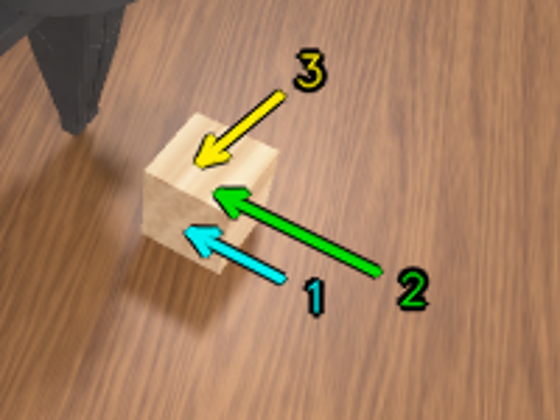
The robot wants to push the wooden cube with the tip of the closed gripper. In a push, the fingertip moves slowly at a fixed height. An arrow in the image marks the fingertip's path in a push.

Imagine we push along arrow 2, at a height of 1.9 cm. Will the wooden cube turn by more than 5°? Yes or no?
No

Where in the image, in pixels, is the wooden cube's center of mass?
[207, 194]

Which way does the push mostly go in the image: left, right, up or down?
left
